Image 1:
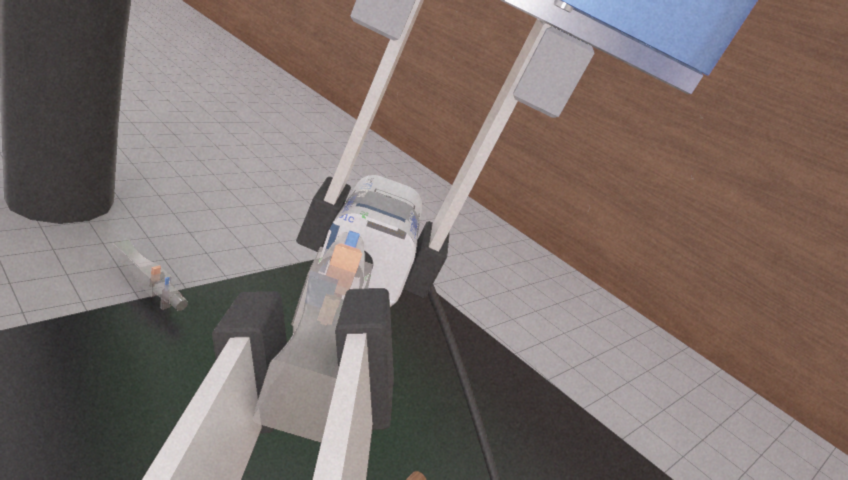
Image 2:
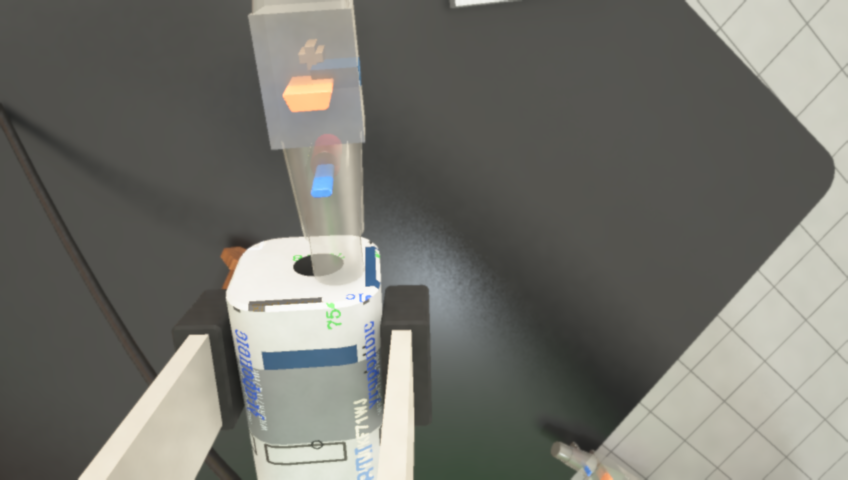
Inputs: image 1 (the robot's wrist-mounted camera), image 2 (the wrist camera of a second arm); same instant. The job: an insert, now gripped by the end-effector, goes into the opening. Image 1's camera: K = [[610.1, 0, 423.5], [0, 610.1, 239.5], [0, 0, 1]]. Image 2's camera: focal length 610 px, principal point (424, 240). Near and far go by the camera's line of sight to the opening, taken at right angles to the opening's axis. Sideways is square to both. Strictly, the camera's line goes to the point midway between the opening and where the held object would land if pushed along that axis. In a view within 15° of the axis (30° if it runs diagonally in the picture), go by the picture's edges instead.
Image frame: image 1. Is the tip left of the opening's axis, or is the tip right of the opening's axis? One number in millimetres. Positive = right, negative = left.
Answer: -4.1

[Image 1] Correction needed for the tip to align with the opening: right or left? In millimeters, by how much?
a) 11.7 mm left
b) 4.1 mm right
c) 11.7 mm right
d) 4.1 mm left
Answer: b

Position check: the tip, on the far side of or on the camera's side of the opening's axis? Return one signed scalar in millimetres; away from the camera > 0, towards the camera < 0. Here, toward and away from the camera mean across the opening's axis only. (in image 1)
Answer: -4.0

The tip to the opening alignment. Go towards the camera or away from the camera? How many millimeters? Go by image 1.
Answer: 4.0 mm away

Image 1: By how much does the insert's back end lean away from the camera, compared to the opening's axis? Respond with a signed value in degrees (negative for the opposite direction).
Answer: -1

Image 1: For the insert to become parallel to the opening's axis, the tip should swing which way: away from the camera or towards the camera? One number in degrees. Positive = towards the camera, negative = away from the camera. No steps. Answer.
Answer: 1

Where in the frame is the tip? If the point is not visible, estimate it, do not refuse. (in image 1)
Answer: (349, 245)

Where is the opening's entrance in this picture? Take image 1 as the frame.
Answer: (358, 263)

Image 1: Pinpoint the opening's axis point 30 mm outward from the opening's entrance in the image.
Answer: (340, 308)

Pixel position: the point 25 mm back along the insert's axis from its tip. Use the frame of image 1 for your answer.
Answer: (338, 279)

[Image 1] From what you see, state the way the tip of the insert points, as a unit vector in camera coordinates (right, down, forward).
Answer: [-0.01, -0.32, 0.95]

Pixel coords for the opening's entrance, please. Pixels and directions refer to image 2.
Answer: (318, 264)

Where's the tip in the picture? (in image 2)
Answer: (339, 273)

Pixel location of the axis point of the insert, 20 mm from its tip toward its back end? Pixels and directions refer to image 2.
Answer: (324, 159)

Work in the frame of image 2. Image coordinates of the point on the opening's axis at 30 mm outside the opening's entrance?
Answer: (301, 90)

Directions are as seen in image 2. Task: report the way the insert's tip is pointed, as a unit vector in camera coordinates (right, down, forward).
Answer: [0.05, 0.89, 0.44]

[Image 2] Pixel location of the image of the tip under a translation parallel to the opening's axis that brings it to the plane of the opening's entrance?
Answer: (339, 275)

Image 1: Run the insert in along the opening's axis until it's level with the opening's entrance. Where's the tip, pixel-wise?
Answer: (349, 245)

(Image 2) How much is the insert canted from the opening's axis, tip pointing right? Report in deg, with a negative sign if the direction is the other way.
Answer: 3

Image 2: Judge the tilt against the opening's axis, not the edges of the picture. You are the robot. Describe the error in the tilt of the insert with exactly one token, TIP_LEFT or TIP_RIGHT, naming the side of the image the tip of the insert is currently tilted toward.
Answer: TIP_RIGHT

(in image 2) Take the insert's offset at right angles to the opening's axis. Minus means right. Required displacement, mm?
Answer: 3.4 mm

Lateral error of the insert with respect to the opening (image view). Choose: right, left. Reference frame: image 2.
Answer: Right
